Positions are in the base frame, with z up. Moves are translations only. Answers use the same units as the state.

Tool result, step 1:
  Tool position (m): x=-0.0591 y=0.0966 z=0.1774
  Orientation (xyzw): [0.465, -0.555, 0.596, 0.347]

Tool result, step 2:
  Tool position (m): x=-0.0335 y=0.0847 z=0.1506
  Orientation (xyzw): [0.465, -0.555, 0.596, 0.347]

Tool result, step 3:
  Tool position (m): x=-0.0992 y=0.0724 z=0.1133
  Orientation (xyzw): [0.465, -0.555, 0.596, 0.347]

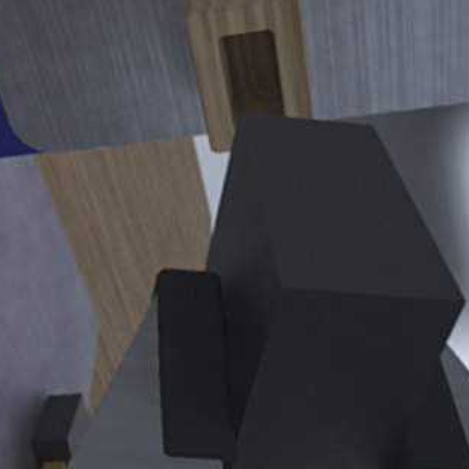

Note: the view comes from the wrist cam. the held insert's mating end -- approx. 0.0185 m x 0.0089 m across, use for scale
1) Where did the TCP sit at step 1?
x=-0.0591 y=0.0966 z=0.1774

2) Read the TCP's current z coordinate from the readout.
0.1133

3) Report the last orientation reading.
[0.465, -0.555, 0.596, 0.347]

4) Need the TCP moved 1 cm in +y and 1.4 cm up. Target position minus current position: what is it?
x=0.0000 y=0.0100 z=0.0140
